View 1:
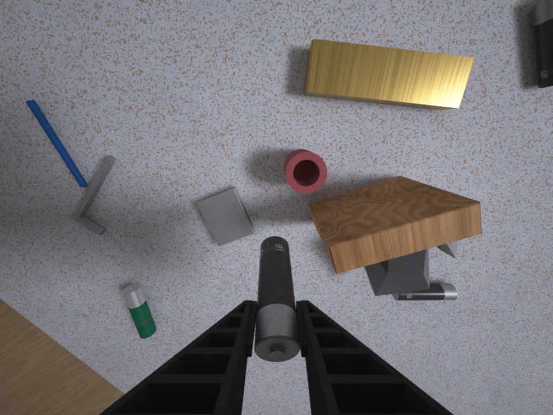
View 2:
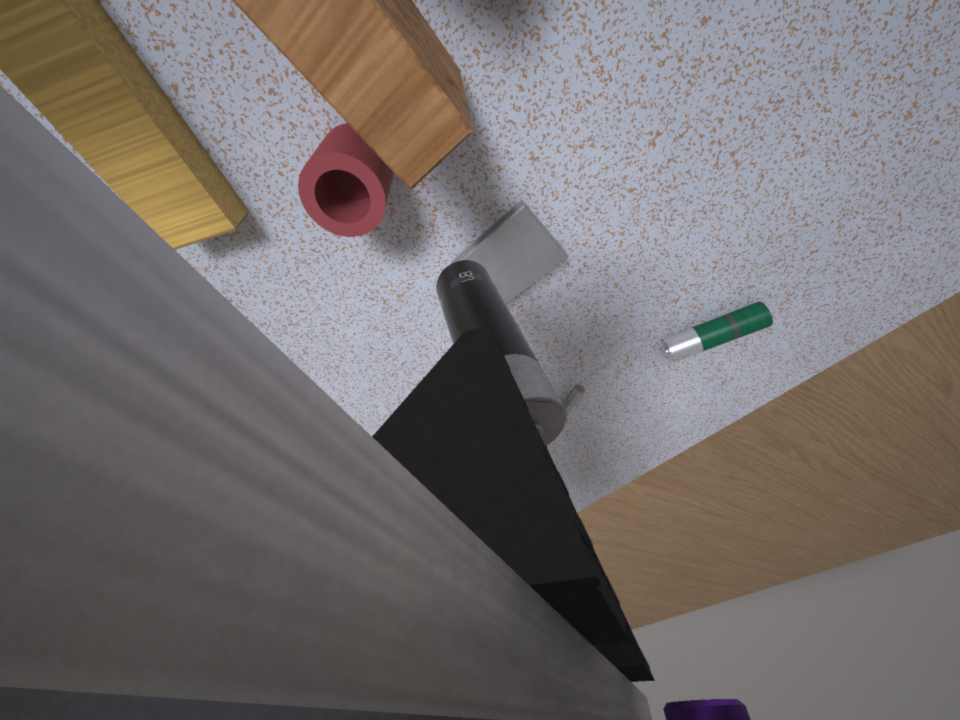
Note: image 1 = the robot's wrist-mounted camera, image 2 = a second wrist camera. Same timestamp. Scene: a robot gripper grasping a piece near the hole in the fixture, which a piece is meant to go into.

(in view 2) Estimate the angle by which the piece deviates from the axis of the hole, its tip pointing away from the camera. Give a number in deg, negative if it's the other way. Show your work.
Tip at (463, 285)
10 mm back along its center line: (471, 304)
If it were straight, that would be at (464, 308)
The difference has a component of 4.5 px towards the camera
At about 3.46 px/mm, that's 4.5 / 3.46 = 1.3 mm
Its tail end leans asin(1.3 / 10) = 7° that way, so its tip points away from the camera
Answer: +7
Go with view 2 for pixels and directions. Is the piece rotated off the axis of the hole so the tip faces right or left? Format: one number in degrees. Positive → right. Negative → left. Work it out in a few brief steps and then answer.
Tip at (463, 285)
10 mm back along its center line: (471, 304)
If it were straight, that would be at (464, 308)
The difference has a component of 5.6 px right
At about 4.08 px/mm, that's 5.6 / 4.08 = 1.4 mm
Its tail end leans asin(1.4 / 10) = 8° that way, so its tip points left
Answer: -8
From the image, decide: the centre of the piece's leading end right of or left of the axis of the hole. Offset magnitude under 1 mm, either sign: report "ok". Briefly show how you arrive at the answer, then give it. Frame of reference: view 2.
Tip at (463, 285), hole at (342, 197)
Gap along the axis ≈ 39.7 mm
Pushed straight in, it lands at (458, 217)
Its miss has a component of 117.4 px right
Scale that way ≈ 3.21 px/mm
Offset = 117.4 / 3.21 = 36.6 mm
Answer: right
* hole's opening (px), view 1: (306, 173)
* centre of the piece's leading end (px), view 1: (274, 247)
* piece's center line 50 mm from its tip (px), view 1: (277, 350)
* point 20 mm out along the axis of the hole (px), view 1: (311, 179)
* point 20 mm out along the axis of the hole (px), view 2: (330, 226)
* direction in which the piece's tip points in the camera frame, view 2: [-0.24, -0.62, 0.75]
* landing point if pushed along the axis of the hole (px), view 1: (274, 219)
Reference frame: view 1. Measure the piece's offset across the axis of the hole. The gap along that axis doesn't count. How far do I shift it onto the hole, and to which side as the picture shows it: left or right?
26.8 mm to the right
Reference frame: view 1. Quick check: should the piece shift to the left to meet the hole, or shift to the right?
It should shift to the right.
